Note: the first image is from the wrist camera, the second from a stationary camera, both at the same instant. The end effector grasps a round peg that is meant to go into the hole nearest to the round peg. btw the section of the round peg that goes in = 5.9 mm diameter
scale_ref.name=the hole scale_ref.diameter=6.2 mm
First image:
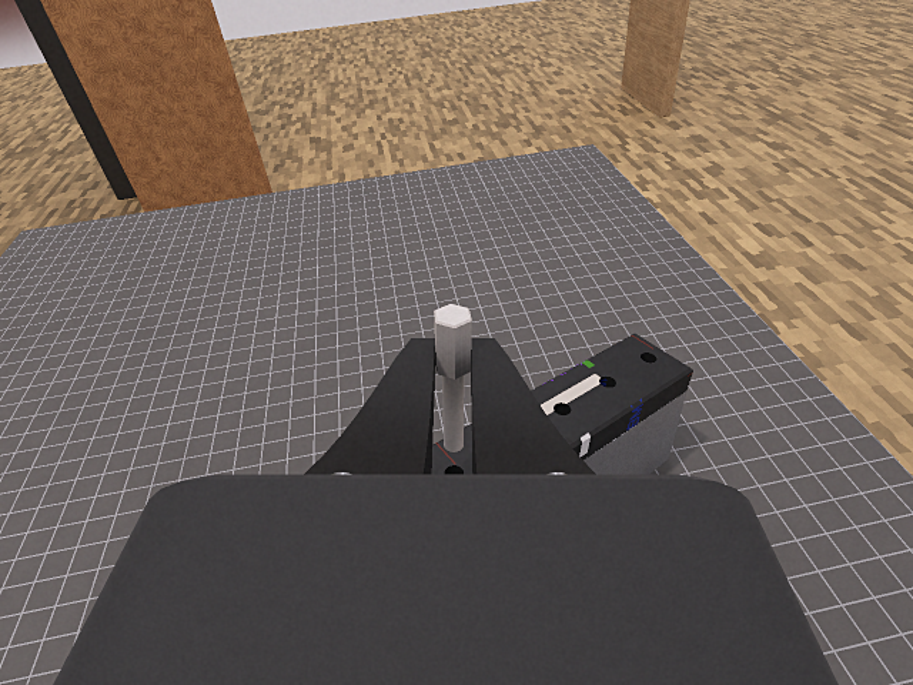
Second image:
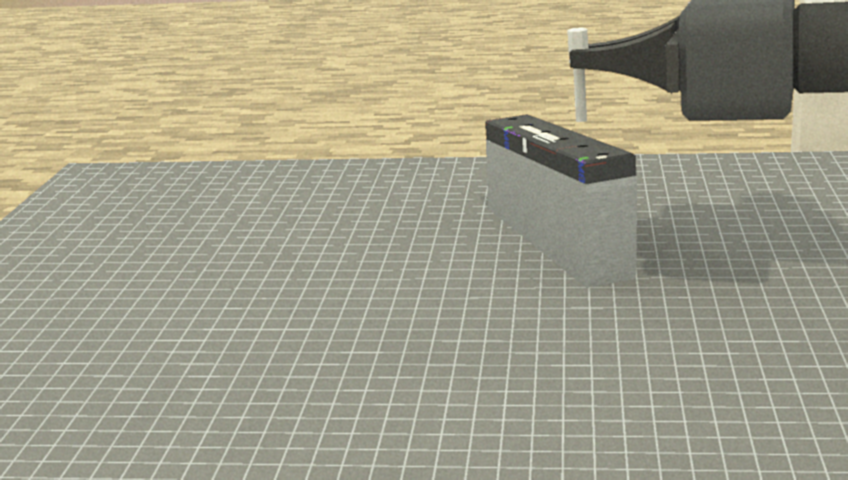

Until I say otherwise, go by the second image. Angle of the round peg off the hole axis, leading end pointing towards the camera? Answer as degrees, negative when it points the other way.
0.1
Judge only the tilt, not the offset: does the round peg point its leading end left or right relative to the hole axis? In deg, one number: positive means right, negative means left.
-0.2
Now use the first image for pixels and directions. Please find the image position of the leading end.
(453, 444)
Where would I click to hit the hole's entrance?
(454, 473)
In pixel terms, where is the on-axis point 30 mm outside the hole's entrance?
(453, 405)
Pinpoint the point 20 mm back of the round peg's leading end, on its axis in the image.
(453, 396)
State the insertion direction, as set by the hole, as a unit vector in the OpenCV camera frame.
[0.00, 0.80, 0.60]
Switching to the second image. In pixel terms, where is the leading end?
(581, 121)
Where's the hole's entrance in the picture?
(582, 146)
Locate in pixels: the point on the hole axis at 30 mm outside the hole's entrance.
(580, 89)
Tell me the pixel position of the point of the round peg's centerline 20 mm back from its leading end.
(579, 83)
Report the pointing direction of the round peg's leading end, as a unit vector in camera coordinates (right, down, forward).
[0.08, 0.96, 0.28]
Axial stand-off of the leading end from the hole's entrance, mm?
13.5 mm
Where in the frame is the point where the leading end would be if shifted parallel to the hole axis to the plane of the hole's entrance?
(582, 146)
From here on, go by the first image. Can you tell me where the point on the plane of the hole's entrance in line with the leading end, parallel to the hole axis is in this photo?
(454, 473)
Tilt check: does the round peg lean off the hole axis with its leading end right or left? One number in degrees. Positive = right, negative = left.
-0.1
